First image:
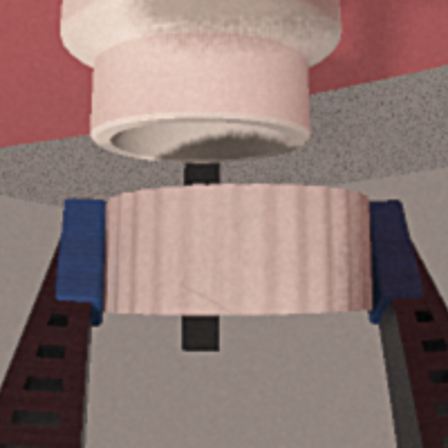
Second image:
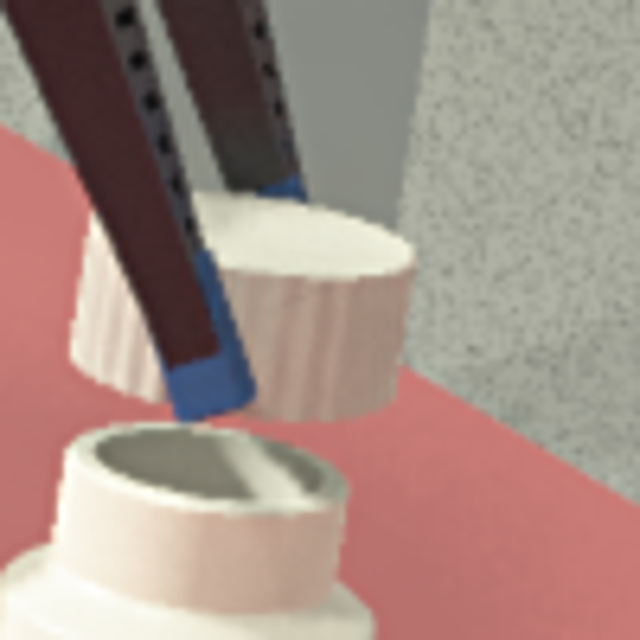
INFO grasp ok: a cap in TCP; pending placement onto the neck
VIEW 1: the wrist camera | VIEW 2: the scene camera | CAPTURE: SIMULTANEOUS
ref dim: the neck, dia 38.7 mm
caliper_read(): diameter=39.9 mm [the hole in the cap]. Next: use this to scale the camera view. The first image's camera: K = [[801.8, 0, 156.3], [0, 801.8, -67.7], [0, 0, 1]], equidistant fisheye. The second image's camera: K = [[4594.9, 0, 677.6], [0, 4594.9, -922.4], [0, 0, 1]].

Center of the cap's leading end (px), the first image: [237, 204]
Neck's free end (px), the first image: [200, 143]
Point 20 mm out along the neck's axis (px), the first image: [199, 255]
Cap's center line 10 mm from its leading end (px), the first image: [237, 261]
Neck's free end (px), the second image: [209, 464]
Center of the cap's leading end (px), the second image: [233, 372]
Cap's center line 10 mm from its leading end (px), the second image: [244, 300]
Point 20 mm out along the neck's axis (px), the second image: [231, 317]
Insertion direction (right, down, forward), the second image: [-0.15, 0.99, -0.03]
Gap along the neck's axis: 11.0 mm
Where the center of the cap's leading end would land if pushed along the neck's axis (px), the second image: [220, 452]
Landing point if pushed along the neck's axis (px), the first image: [237, 143]
